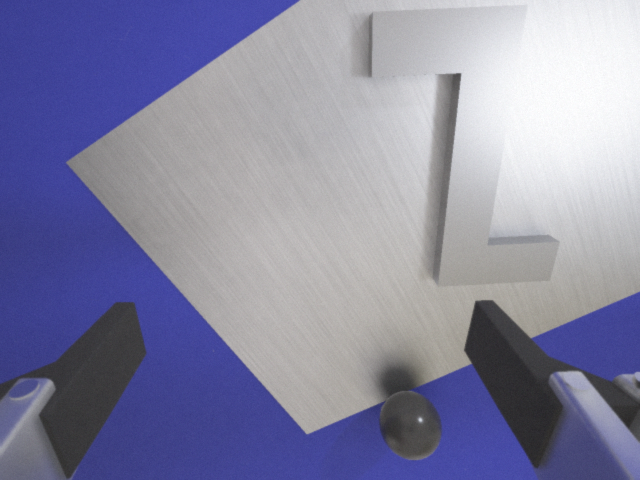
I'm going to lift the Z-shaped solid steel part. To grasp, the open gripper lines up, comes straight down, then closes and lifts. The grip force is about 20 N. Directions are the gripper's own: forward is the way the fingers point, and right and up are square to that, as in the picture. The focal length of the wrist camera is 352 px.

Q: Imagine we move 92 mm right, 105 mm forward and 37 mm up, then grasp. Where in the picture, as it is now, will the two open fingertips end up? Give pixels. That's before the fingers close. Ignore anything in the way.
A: (388, 144) and (567, 146)

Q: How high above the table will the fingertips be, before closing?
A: 5 mm

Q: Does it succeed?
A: Yes.

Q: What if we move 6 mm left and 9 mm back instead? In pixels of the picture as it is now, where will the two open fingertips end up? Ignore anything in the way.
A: (105, 350) and (462, 346)

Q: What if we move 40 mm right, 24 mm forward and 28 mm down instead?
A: (284, 347) and (528, 344)

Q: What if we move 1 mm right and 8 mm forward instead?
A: (156, 312) and (462, 310)

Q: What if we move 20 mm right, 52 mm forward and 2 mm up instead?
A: (241, 246) and (466, 246)

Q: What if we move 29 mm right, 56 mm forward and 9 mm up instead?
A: (261, 229) and (484, 229)

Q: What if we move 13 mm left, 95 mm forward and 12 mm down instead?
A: (195, 237) and (371, 237)

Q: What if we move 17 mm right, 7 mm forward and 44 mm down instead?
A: (220, 413) and (485, 409)

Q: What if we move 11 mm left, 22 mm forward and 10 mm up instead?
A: (129, 263) and (416, 262)
